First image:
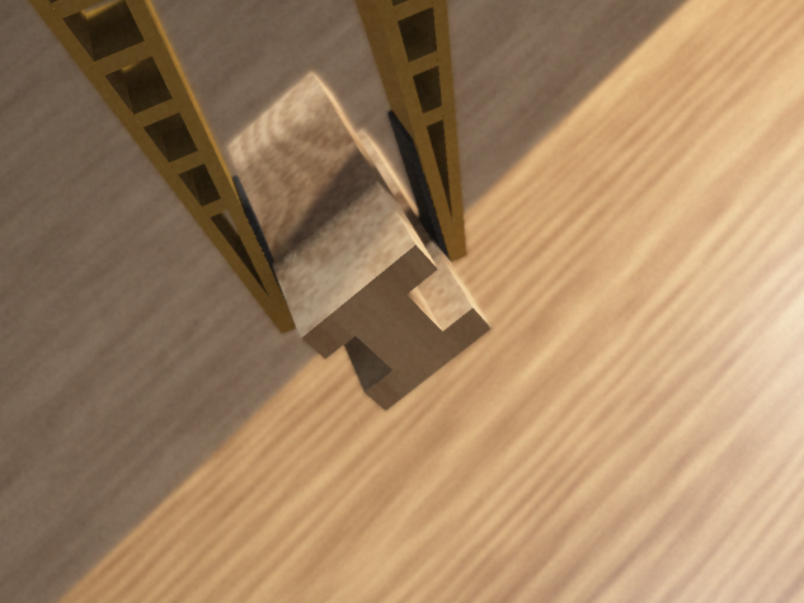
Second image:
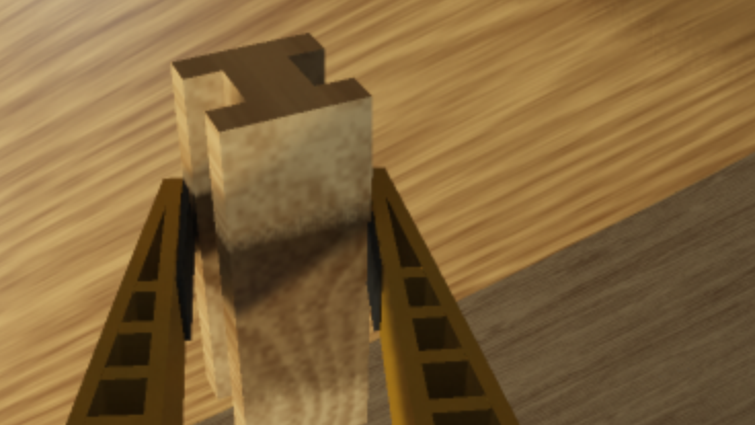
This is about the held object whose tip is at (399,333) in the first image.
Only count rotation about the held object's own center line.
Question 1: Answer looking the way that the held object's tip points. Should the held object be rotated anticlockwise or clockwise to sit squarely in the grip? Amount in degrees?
20° anticlockwise
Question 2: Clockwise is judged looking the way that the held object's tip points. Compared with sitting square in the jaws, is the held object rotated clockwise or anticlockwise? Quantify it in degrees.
20° clockwise
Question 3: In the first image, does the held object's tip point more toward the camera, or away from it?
toward
